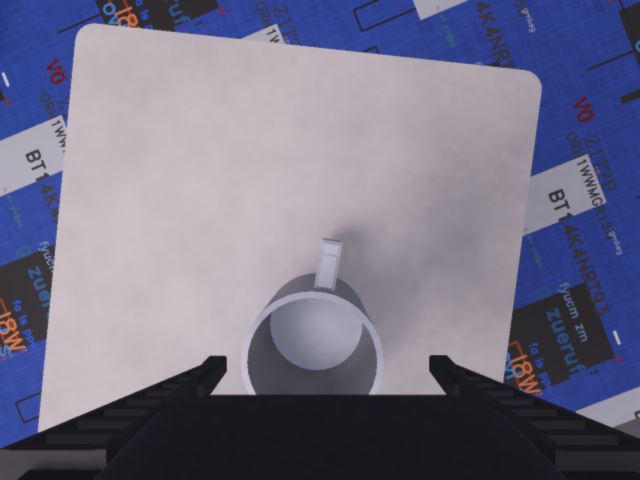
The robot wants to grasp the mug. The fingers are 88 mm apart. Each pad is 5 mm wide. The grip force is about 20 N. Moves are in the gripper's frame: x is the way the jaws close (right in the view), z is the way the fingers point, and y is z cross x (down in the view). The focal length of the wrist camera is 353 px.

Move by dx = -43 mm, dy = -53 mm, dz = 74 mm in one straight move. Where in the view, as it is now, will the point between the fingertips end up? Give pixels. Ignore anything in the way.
(259, 239)

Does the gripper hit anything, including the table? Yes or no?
Yes
